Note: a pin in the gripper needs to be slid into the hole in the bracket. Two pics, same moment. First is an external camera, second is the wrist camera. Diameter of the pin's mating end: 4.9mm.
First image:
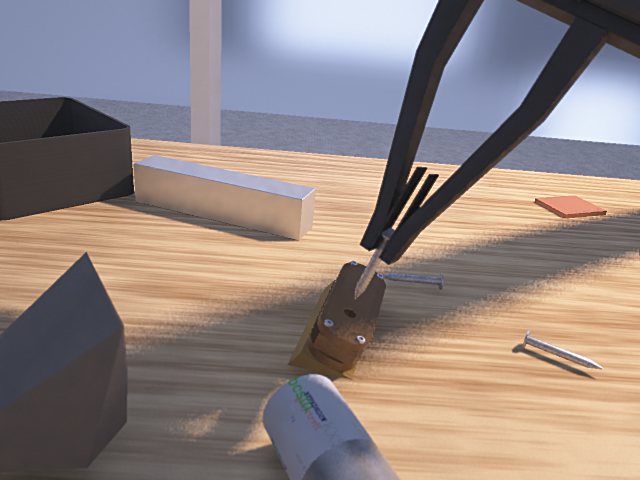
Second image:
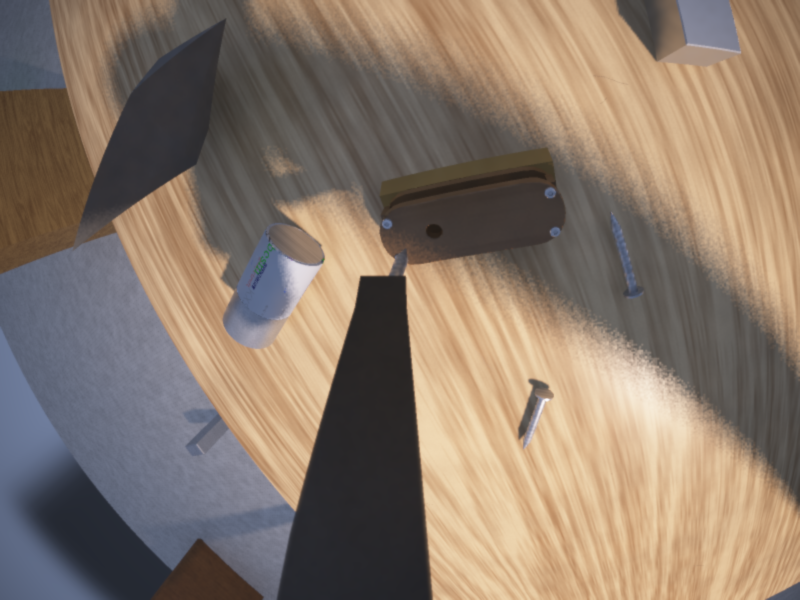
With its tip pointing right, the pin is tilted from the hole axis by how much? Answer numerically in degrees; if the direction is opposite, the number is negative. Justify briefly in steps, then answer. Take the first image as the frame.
Tip at (354, 298)
30 mm back along its center line: (380, 251)
If it were straight, that would be at (381, 250)
The difference has a component of 0.2 px left
At about 2.17 px/mm, that's 0.2 / 2.17 = 0.1 mm
Its rear end leans asin(0.1 / 30) = 0° that way
So: 0
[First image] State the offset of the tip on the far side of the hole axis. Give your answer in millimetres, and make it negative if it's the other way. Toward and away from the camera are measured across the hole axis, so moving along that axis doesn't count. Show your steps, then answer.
The first image: tip at (354, 298), hole at (350, 313)
The second image: tip at (405, 249), hole at (434, 231)
Let g be the gap along the axis, d the offset away from the first image's camera, and s the offset to the right in the first image
s ≈ -1.5 mm
In the first image it looks 7.0 mm out along the axis: 0.84 g + 0.54 d = 7.0
In the second image it looks -9.6 mm across the axis (right is positive): 0.94 d + 0.33 s = -9.6
Solving: g = 14.6 mm, d = -9.7 mm
So: -9.7
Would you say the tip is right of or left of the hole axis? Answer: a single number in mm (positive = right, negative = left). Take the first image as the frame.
-1.5
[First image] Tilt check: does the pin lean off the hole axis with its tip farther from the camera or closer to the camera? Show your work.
If it were straight, the pin would be seen about 59° from end-on
It's seen about 57° from end-on
Its rear end leans 59 - 57 = 2° closer to the camera, so its tip points farther from the camera
So: Farther
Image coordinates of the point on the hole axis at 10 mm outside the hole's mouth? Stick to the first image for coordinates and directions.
(358, 298)
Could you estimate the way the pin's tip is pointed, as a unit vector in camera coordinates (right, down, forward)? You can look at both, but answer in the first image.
[-0.37, 0.79, 0.49]
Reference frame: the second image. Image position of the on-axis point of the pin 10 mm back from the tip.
(400, 263)
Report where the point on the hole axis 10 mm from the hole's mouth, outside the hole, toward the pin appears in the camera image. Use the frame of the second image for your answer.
(431, 243)
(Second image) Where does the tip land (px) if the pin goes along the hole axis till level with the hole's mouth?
(410, 231)
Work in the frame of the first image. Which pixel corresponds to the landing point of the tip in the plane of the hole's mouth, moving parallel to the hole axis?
(342, 320)
